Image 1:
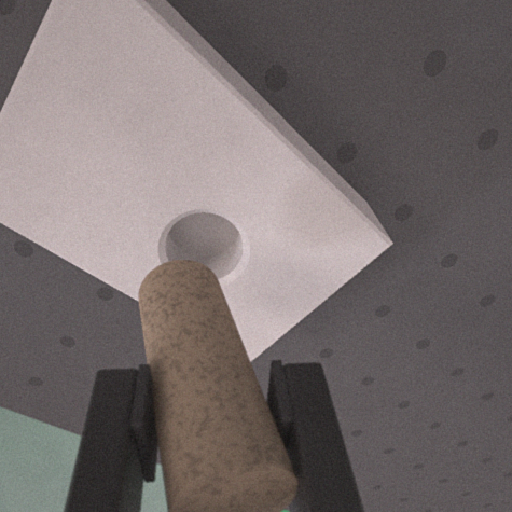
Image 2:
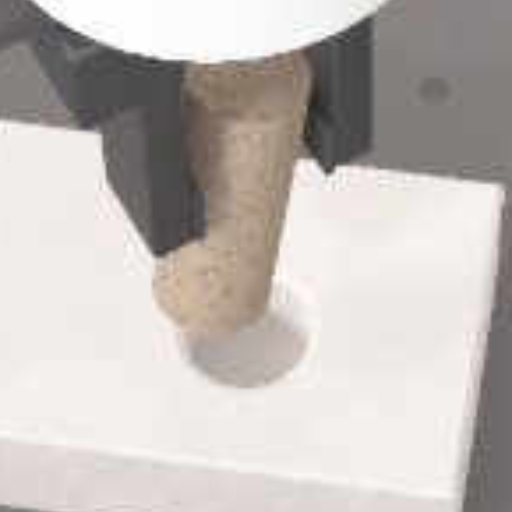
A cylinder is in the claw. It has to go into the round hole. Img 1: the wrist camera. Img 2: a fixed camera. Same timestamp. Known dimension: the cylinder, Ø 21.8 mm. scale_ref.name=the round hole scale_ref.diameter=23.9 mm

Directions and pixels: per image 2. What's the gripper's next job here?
Swing the cylinder's back end 9° left and 6° to the near side, pivoting on its tip. Move the cylinder 6.0 mm right and 2.8 mm to the far side. Then slide it straight in.
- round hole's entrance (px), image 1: [204, 252]
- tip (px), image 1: [180, 295]
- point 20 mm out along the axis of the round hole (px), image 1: [205, 291]
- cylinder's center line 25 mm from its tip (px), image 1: [197, 359]
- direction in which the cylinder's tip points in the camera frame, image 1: [-0.25, -0.65, 0.72]
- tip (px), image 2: [211, 285]
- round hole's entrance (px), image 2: [247, 326]
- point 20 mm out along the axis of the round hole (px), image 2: [243, 272]
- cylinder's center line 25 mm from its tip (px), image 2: [226, 201]
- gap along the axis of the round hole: 21.4 mm
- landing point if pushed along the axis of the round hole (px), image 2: [217, 342]
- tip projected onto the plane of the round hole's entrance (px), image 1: [182, 253]
